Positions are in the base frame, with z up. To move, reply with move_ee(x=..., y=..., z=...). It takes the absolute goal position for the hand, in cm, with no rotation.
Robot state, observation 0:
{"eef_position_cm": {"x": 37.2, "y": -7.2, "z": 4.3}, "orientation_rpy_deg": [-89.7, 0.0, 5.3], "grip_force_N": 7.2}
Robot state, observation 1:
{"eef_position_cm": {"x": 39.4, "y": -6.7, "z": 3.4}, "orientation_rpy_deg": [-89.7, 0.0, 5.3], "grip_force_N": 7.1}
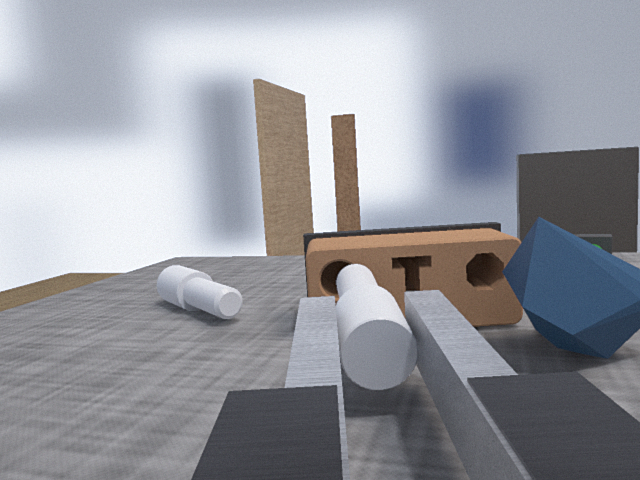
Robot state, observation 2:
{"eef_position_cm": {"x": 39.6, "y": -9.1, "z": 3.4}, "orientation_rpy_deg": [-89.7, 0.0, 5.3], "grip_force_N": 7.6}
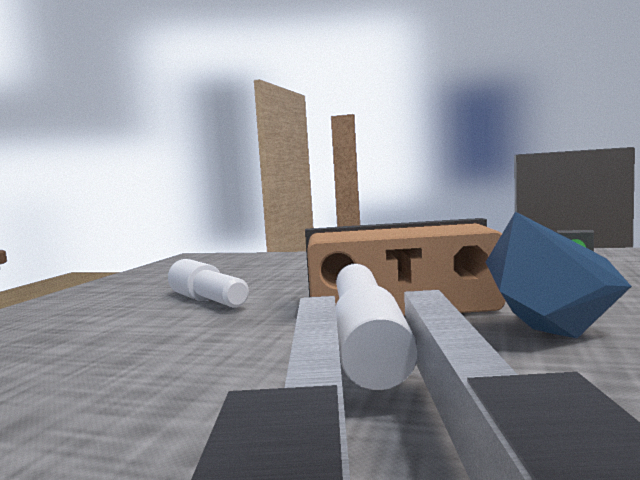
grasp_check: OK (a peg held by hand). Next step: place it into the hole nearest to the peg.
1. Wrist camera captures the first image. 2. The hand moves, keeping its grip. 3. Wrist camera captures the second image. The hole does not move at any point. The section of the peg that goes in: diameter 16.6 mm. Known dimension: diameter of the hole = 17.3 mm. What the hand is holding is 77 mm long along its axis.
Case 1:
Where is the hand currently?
{"x": 39.6, "y": -9.1, "z": 3.4}
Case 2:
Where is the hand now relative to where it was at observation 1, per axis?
{"x": 0.2, "y": -2.4, "z": 0.0}
